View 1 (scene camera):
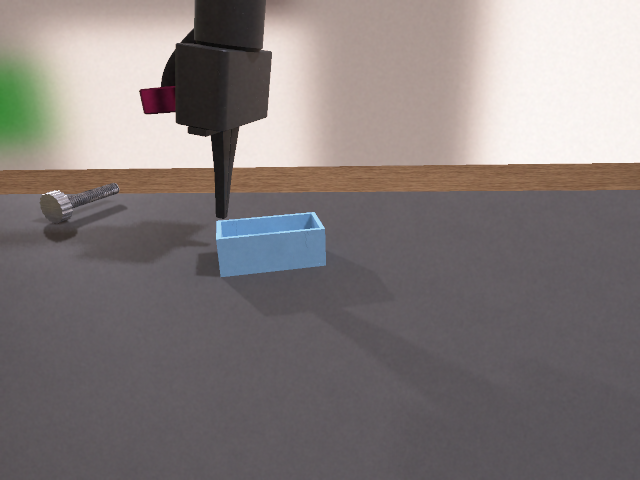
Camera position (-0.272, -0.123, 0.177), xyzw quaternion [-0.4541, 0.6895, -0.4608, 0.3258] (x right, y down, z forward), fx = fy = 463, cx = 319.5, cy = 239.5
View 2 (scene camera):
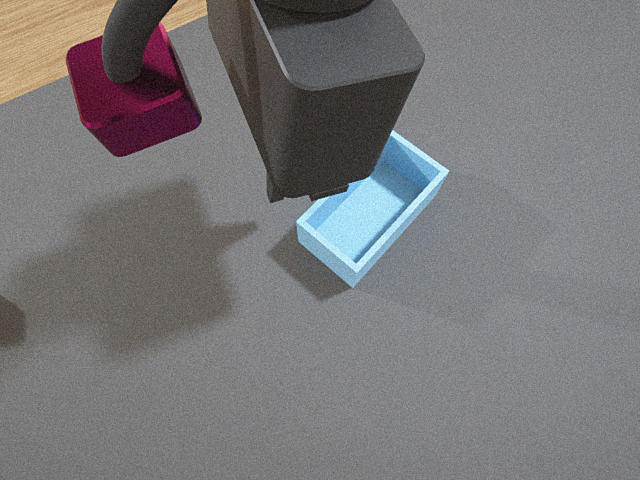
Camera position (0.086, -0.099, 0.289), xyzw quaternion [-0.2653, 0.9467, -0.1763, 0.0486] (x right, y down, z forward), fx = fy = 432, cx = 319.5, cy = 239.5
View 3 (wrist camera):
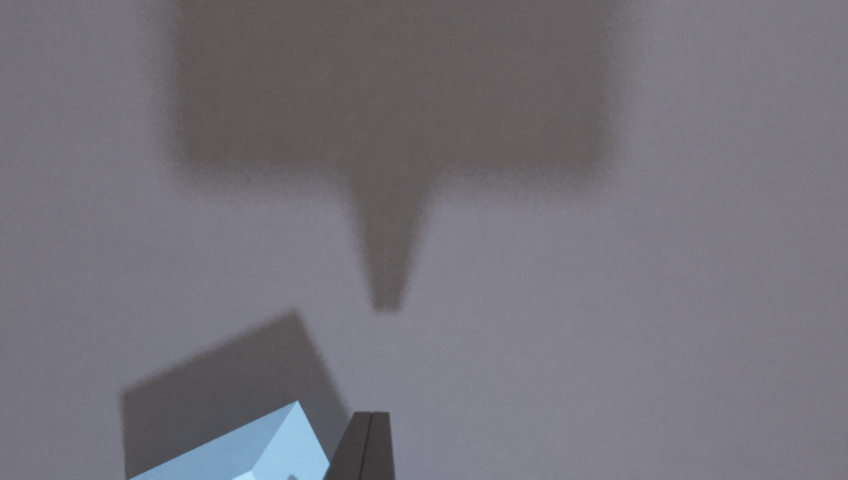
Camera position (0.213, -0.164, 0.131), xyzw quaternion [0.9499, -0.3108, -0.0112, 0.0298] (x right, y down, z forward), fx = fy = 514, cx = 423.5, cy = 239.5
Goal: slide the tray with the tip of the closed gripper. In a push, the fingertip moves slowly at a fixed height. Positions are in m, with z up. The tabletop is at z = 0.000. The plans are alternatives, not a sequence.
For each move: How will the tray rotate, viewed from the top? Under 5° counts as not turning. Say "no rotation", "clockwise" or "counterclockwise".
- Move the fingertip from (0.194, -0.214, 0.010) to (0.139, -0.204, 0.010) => counterclockwise
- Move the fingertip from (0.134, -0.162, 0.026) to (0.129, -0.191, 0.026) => no rotation
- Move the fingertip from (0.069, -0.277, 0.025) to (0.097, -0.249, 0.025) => counterclockwise
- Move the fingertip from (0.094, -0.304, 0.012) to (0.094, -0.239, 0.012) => clockwise
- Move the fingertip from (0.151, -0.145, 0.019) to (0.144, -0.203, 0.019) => clockwise
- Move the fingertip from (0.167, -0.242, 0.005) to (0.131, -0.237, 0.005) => clockwise
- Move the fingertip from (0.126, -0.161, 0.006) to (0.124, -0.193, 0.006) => no rotation
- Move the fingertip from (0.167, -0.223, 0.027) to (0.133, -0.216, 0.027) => counterclockwise
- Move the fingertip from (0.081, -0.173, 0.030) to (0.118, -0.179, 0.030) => clockwise
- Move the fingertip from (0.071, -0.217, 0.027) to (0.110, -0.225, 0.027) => no rotation
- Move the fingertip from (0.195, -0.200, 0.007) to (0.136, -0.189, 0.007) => counterclockwise
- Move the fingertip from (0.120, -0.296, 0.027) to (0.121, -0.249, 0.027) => no rotation
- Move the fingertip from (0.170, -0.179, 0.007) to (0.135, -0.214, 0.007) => counterclockwise
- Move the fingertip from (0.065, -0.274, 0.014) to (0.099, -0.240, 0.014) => counterclockwise
